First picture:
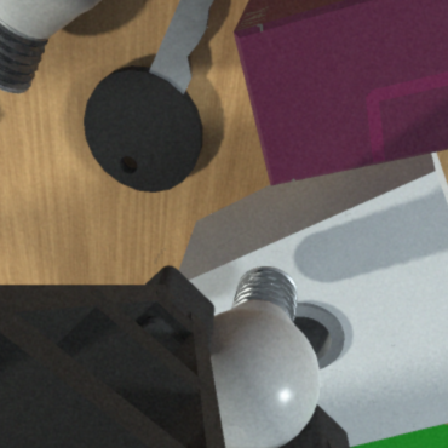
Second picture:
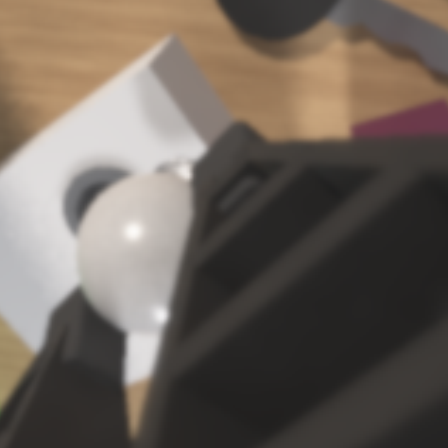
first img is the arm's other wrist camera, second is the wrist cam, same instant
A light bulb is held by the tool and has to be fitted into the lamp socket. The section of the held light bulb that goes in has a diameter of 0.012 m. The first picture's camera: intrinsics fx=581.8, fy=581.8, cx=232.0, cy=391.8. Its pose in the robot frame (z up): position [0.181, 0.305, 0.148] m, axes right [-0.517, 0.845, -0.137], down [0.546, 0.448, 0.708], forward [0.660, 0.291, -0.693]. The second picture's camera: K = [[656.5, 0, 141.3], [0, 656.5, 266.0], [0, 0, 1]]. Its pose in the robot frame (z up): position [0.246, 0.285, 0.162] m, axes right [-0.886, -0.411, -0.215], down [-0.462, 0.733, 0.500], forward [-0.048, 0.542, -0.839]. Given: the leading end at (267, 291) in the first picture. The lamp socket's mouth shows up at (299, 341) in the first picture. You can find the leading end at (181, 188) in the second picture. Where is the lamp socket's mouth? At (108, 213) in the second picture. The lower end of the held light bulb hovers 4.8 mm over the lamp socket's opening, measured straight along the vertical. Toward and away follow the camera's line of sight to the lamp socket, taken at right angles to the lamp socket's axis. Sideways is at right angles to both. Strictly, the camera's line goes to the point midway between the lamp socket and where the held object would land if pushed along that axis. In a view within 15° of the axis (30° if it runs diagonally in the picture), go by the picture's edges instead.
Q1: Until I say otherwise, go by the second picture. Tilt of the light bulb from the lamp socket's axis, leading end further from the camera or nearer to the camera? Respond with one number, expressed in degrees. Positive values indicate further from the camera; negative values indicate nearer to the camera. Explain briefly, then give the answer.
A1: Leading end at (181, 188)
30 mm back along its center line: (153, 267)
If it were straight, that would be at (146, 274)
The difference has a component of 9.2 px nearer to the camera
At about 6.08 px/mm, that's 9.2 / 6.08 = 1.5 mm
Its tail end leans asin(1.5 / 30) = 3° that way, so its leading end points further from the camera
Answer: 3
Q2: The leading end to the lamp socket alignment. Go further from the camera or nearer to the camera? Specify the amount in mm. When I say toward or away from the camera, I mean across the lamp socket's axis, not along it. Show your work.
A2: The second picture: leading end at (181, 188), lamp socket at (108, 213)
The first picture: leading end at (267, 291), lamp socket at (299, 341)
Let g be the gap along the axis, d the offset away from the second picture's camera, and s the offset to the right in the second picture
s ≈ 9.9 mm
In the second picture it looks -10.5 mm out along the axis: 0.5 g + 0.86 d - 0.07 s = -10.5
In the first picture it looks -6.9 mm across the axis (right is positive): 0.85 d + 0.53 s = -6.9
Solving: g = 5.0 mm, d = -14.3 mm
Answer: Further, 14.3 mm
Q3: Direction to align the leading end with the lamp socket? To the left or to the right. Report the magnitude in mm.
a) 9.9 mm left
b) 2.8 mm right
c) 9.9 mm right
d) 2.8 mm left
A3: a
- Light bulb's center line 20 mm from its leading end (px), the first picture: (252, 357)
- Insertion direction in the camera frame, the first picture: [0.14, -0.71, 0.69]
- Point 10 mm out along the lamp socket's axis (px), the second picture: (94, 237)
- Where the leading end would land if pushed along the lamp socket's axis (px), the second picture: (185, 177)
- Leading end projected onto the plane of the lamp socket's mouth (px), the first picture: (270, 277)
